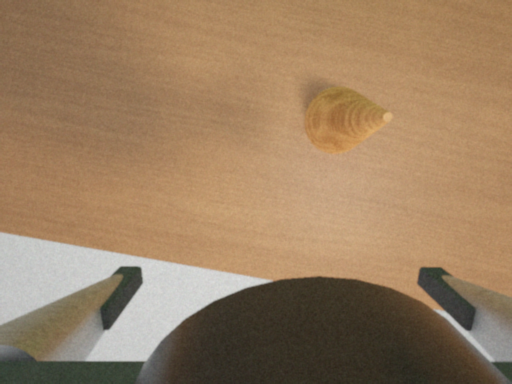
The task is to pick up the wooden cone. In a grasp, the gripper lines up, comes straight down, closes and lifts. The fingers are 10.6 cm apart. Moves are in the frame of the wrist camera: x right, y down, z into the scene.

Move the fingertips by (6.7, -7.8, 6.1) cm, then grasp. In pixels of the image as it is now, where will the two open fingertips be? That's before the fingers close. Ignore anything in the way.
(294, 117) and (465, 118)

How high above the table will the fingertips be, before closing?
8.8 cm

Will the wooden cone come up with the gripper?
Yes

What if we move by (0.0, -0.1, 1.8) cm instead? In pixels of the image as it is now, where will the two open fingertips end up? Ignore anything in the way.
(159, 261) and (393, 262)

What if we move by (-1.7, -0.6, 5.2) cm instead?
(152, 237) and (334, 237)

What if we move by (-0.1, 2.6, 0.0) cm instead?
(141, 341) and (415, 341)

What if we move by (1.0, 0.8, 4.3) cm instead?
(195, 264) and (388, 265)
